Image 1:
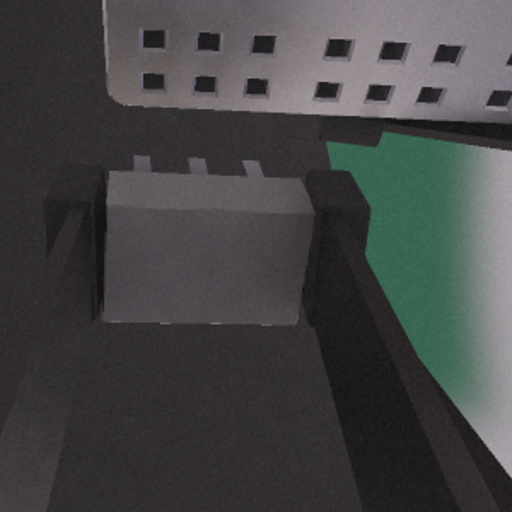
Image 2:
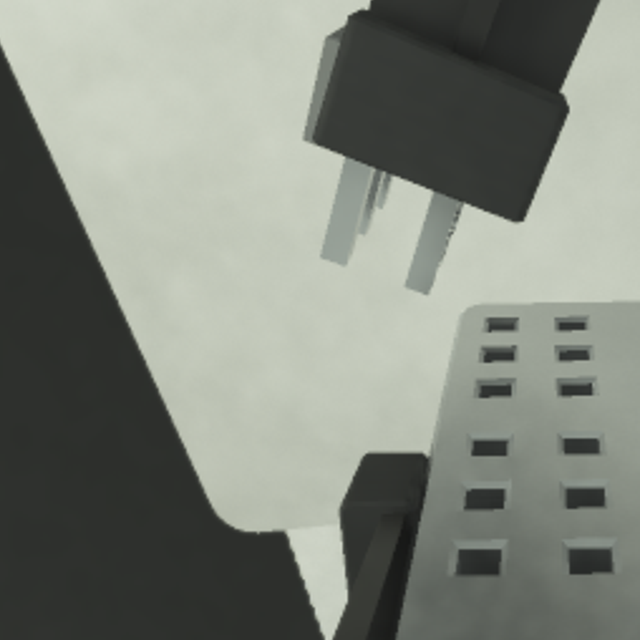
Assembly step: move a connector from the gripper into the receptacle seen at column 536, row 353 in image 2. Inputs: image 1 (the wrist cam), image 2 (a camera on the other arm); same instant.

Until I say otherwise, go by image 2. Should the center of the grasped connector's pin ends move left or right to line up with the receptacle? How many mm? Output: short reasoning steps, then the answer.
Leading end at [394, 241], receptacle at [536, 353]
Gap along the axis ≈ 18.2 mm
Pushed straight in, it lands at [404, 351]
Its miss has a component of 131.5 px left
Scale that way ≈ 6.3 px/mm
Offset = 131.5 / 6.3 = 20.9 mm
Answer: 20.9 mm right
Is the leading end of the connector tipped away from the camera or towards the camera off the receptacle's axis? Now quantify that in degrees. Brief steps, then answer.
If it were straight, the connector would be seen about 73° from end-on
It's seen about 66° from end-on
Its rear end leans 73 - 66 = 7° towards the camera, so its leading end points away from the camera
Answer: 7 deg away
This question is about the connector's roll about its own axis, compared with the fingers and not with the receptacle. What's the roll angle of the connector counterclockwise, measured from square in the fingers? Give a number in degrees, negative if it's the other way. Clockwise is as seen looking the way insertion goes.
-4
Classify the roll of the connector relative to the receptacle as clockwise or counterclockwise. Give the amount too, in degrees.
3 deg clockwise
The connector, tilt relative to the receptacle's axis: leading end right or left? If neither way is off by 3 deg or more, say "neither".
Left
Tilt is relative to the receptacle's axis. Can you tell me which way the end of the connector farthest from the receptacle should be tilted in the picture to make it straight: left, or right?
Left
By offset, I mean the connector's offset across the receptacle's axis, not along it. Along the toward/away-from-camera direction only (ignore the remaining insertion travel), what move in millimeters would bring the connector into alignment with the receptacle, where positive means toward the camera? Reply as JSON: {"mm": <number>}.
{"mm": 3.6}
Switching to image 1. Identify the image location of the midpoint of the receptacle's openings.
[207, 65]
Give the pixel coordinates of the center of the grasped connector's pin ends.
[193, 189]
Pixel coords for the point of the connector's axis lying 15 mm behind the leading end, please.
[199, 225]
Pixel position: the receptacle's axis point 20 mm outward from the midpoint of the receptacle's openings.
[207, 127]
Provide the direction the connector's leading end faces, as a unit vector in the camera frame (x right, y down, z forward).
[-0.08, -0.38, 0.92]
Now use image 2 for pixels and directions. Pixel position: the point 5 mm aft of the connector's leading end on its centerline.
[403, 211]
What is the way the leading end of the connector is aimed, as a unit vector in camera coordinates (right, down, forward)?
[-0.34, 0.80, 0.49]
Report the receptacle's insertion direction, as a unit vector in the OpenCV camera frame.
[0.02, 0.89, 0.45]
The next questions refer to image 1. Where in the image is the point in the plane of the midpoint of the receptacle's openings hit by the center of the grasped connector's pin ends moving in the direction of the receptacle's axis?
[194, 132]
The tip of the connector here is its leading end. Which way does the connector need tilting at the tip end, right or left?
Right
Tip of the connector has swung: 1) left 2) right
1
